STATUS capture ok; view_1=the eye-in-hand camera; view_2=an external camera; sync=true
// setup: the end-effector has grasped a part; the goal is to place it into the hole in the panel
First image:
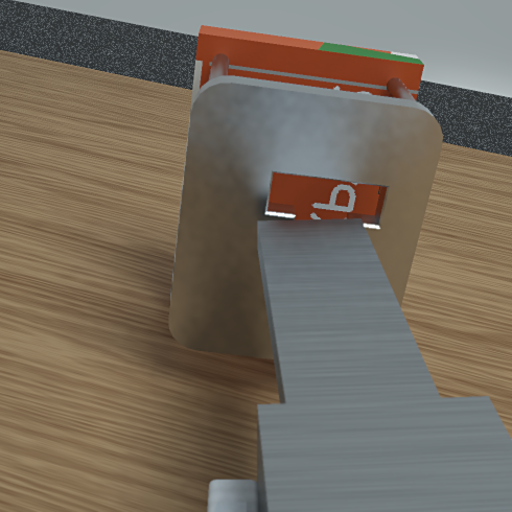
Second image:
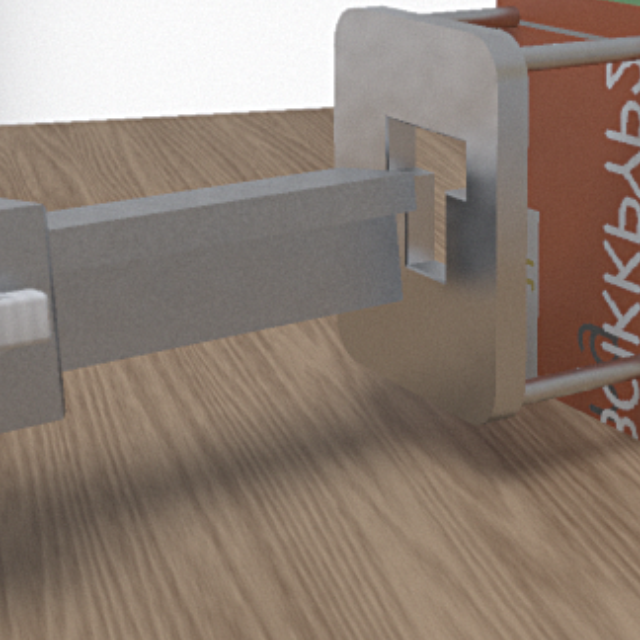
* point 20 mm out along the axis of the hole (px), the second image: (338,214)
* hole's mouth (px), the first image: (320,232)
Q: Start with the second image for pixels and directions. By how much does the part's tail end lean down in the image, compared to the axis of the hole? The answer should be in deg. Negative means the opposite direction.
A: 1.1
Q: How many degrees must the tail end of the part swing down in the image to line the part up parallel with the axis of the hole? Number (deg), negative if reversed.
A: -1.1
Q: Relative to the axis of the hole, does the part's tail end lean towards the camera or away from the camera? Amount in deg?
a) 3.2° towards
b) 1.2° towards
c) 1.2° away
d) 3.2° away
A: a
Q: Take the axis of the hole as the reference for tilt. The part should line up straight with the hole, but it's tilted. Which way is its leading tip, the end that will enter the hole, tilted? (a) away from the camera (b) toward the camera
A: a
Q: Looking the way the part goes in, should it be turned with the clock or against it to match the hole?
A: With it
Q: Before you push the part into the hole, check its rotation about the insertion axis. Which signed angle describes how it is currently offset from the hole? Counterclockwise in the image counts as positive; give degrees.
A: +7.9°
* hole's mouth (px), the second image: (424,202)
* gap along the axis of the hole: 8.2 mm
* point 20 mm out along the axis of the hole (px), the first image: (327,267)
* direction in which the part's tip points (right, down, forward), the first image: [-0.06, -0.43, 0.90]
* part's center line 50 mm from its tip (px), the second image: (159,274)
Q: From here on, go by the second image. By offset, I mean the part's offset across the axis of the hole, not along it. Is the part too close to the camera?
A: No.
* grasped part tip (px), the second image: (382,233)
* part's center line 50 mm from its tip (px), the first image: (338,382)
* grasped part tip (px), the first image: (307,265)
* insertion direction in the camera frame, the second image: [0.82, -0.09, 0.56]
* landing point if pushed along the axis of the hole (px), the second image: (416,228)
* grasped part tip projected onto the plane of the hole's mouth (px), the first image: (305,251)
